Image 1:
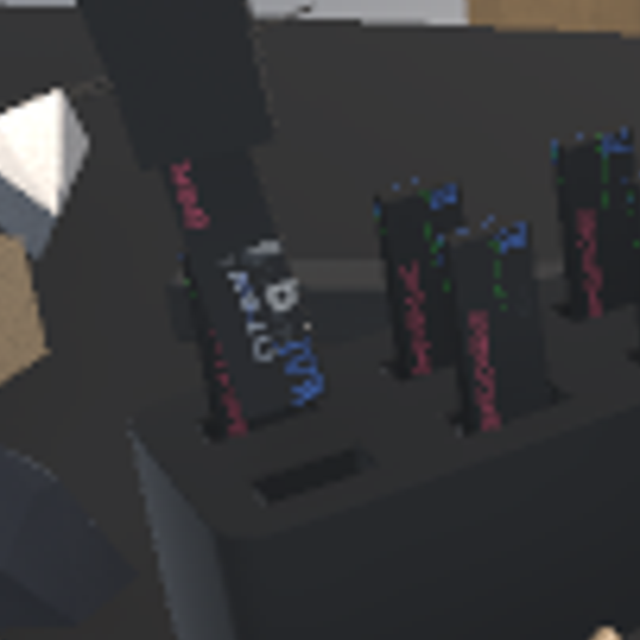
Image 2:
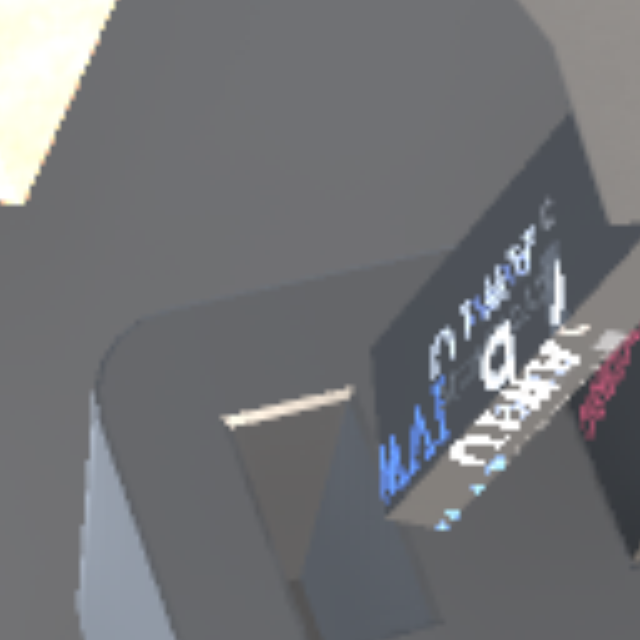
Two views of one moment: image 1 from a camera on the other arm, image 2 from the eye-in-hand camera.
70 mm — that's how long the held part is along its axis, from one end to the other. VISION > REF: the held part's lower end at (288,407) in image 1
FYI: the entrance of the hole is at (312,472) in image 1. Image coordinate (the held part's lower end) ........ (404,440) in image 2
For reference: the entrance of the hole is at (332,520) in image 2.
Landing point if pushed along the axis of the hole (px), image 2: (385,497)
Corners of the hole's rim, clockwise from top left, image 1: (247,479), (355,443), (378,465), (268,502)
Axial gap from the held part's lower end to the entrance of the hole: 10 mm

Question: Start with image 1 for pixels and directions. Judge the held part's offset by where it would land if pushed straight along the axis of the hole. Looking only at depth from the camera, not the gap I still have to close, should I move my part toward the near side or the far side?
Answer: Toward the near side.
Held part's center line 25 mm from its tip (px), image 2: (578,245)

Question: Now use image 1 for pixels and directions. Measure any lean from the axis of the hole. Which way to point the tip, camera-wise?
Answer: Away from the camera.

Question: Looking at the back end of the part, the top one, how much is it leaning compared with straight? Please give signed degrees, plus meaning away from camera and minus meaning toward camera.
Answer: +20°

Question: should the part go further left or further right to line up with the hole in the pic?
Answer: further right

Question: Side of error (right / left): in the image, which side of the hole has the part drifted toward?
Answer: Left
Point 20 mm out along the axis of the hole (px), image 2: (365,405)
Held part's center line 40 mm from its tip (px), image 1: (208,167)
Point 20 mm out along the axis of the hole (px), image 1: (293,360)

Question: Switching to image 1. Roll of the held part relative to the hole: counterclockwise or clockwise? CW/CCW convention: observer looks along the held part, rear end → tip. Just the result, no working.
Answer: Clockwise

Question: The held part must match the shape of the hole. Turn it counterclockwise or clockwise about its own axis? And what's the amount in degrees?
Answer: Counterclockwise, 17°
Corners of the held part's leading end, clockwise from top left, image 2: (373,357), (419,367), (435,526), (387,517)
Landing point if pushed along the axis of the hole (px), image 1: (298,463)

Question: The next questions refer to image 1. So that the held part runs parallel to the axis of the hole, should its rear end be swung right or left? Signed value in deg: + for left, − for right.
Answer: -9
